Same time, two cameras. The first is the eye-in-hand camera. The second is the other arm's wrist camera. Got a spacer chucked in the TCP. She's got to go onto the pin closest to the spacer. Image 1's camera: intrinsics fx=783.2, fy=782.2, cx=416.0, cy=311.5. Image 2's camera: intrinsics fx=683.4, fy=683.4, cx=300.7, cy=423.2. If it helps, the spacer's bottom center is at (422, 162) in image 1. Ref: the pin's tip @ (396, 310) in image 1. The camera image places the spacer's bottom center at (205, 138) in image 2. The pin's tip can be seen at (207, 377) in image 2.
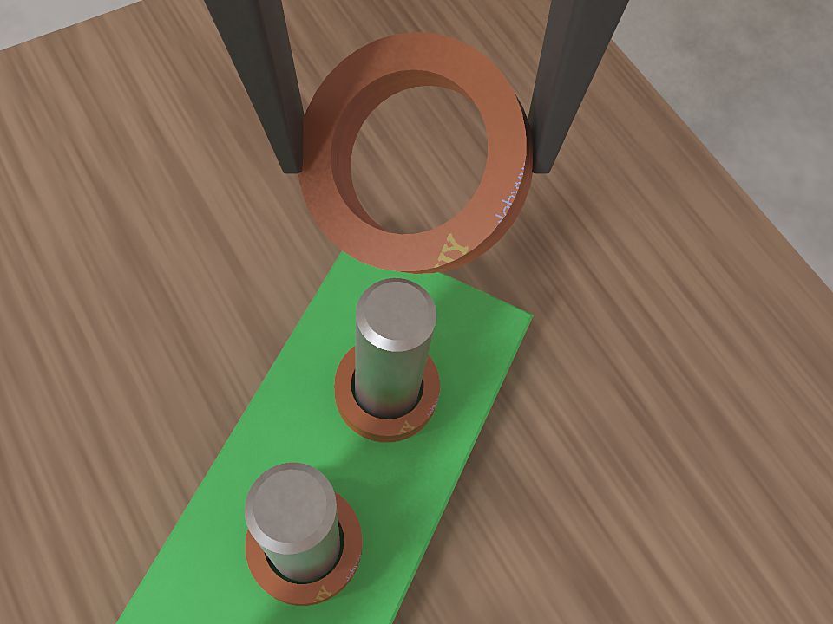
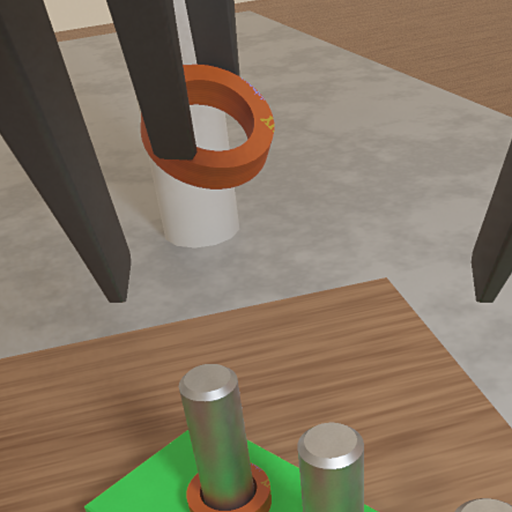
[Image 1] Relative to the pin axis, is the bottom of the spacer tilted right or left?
right
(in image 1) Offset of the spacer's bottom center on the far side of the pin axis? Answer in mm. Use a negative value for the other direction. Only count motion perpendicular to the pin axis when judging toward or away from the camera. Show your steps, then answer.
Image 1: bottom at (422, 162), pin at (396, 310)
Image 2: bottom at (205, 138), pin at (207, 377)
Let g be the gap along the axis, d the offset away from image 1's camera, and s the offset to the right in image 1
s ≈ 1.1 mm
In image 1 it looks 21.0 mm out along the axis: 0.42 g + 0.91 d - 0.01 s = 21.0
In image 2 it looks 57.5 mm out along the axis: 0.81 g + 0.32 d + 0.5 s = 57.5
Solving: g = 74.8 mm, d = -11.4 mm
=> -11.4
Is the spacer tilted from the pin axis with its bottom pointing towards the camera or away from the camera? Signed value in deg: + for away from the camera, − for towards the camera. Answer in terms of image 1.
+27
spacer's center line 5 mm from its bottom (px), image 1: (412, 155)
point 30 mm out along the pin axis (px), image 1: (404, 247)
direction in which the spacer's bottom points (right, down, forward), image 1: [0.28, 0.00, 0.96]
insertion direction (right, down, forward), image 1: [-0.07, 0.41, 0.91]
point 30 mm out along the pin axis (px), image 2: (191, 296)
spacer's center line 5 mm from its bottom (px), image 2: (208, 123)
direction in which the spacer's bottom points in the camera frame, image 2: [-0.26, 0.37, 0.89]
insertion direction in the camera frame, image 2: [0.06, 0.75, 0.66]
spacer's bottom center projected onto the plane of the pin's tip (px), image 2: (241, 381)
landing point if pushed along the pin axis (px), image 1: (395, 357)
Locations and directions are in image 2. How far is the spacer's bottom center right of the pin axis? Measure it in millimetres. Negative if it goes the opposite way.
+10.5
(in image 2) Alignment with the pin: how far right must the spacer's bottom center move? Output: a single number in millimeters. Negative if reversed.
-10.5
